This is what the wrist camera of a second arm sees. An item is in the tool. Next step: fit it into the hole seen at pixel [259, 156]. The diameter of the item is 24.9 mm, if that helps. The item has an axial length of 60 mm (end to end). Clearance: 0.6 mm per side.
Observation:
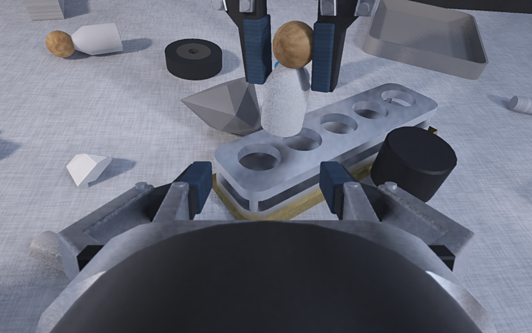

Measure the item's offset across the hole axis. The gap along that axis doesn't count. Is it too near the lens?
No
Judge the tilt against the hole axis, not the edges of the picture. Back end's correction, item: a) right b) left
b
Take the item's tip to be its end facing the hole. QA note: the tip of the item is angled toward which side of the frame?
Left
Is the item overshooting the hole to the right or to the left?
right
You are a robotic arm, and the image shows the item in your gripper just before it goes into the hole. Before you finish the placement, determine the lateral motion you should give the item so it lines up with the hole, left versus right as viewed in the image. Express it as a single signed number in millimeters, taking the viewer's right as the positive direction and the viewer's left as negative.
-12.2 mm
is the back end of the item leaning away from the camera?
no
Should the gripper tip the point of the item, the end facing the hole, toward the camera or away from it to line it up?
Toward the camera
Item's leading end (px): [281, 124]
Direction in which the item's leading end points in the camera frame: [-0.10, 0.71, 0.70]
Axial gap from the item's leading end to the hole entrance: 1.35 cm
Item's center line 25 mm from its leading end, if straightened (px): [284, 86]
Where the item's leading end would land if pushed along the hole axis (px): [279, 142]
